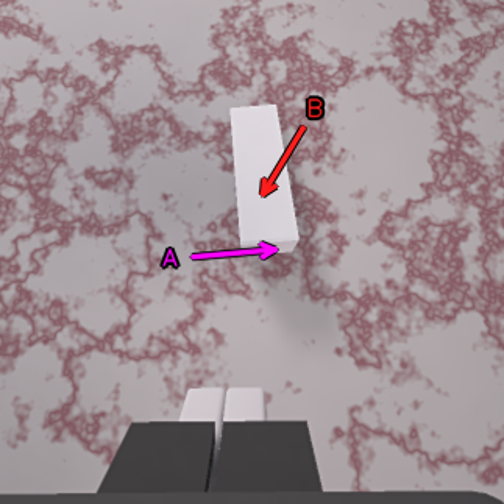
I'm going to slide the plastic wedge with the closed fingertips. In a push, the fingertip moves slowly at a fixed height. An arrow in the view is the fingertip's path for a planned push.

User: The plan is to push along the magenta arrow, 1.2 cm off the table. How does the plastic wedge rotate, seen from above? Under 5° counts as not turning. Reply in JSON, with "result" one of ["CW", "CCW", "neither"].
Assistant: {"result": "CCW"}
